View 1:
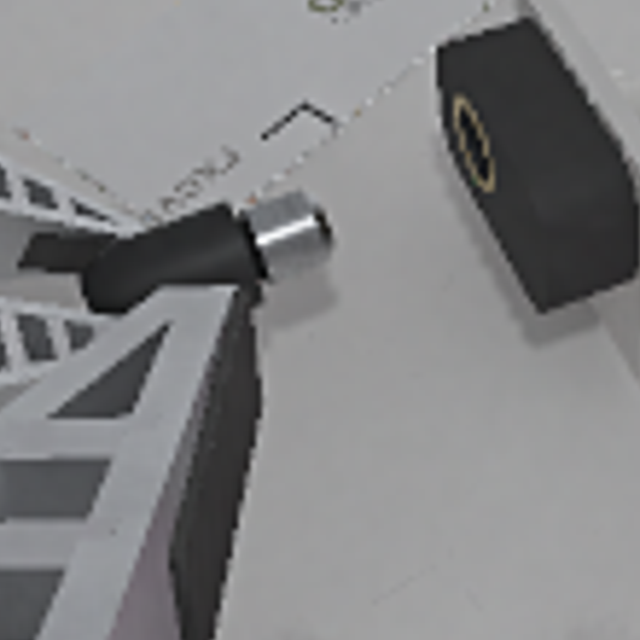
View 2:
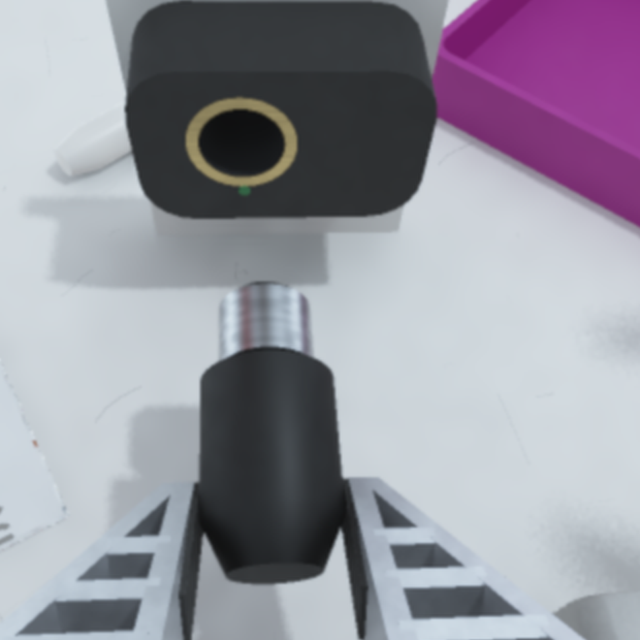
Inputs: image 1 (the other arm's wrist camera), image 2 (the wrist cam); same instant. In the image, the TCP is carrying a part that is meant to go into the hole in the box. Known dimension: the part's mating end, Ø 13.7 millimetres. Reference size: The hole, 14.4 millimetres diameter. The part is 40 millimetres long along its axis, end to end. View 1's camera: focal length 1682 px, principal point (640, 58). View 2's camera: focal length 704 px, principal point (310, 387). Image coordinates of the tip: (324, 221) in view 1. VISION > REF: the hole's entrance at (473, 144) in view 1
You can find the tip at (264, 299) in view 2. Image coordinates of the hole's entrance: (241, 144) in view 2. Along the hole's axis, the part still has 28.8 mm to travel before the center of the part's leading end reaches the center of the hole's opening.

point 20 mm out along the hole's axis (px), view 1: (366, 180)
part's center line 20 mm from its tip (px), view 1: (211, 264)
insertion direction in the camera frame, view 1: [0.90, -0.29, 0.33]
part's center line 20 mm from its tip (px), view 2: (269, 422)
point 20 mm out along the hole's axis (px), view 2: (243, 238)
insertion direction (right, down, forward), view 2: [-0.06, -0.87, 0.49]
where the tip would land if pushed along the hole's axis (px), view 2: (260, 160)
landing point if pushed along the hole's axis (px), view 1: (481, 168)
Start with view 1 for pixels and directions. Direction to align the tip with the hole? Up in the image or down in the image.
up
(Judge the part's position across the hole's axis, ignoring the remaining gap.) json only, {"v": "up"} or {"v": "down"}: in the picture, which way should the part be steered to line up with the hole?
{"v": "up"}
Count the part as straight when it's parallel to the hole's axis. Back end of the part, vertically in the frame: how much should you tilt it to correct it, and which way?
2°, up
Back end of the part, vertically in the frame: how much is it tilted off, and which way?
2°, down
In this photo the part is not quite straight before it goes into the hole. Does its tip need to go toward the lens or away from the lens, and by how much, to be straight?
Away from the lens, 2°
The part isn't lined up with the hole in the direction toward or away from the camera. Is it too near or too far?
Too far
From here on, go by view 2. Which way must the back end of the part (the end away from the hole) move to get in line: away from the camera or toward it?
Toward it
